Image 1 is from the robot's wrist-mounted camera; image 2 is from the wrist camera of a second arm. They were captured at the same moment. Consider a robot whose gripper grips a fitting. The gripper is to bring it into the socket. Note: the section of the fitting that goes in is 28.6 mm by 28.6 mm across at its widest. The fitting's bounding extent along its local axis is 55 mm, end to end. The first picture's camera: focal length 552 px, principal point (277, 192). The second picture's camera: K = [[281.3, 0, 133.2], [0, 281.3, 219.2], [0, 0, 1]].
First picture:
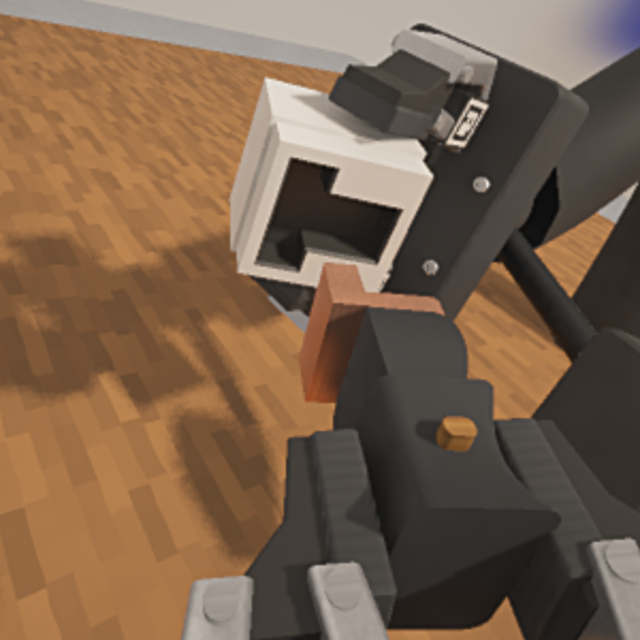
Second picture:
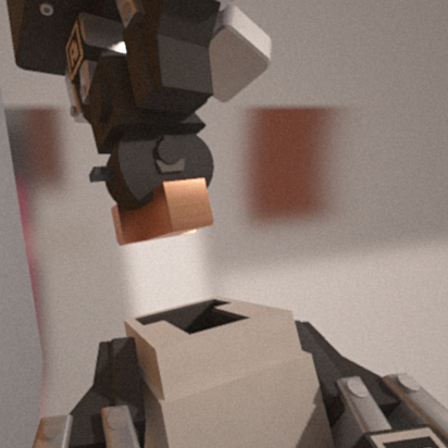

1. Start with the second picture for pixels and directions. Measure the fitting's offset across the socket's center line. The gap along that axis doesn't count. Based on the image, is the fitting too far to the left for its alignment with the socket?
Yes

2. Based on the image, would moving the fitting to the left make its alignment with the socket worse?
Yes

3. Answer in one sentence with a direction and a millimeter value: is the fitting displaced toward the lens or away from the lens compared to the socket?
It is displaced 7.2 mm toward the lens.
